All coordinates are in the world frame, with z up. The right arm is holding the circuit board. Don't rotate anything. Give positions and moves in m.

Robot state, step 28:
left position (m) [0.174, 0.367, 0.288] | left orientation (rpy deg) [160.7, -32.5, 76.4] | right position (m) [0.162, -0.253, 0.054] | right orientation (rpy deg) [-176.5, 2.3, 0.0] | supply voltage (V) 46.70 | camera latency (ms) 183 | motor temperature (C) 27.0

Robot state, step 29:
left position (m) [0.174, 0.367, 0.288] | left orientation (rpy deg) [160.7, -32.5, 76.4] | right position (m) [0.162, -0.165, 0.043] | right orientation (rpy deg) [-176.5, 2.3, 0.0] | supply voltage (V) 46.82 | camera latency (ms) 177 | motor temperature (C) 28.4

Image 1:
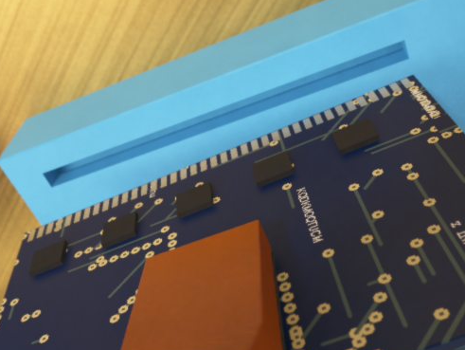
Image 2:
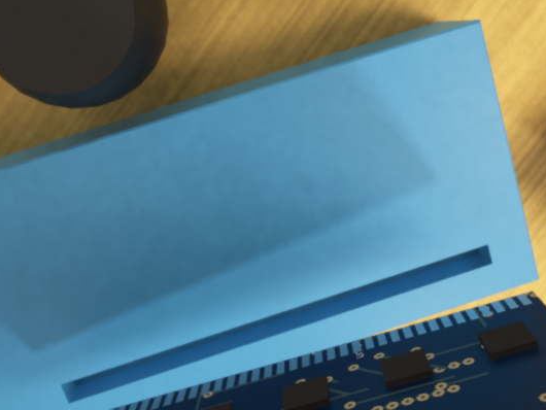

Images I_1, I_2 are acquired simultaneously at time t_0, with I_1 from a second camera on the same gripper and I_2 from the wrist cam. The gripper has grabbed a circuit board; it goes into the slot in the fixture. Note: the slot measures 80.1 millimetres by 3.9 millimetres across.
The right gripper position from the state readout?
[0.162, -0.165, 0.043]
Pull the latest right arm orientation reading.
[-176.5, 2.3, 0.0]
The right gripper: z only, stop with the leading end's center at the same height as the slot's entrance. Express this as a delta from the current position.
[0.000, 0.000, -0.016]
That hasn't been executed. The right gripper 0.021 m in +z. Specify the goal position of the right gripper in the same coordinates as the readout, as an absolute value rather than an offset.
[0.162, -0.165, 0.064]
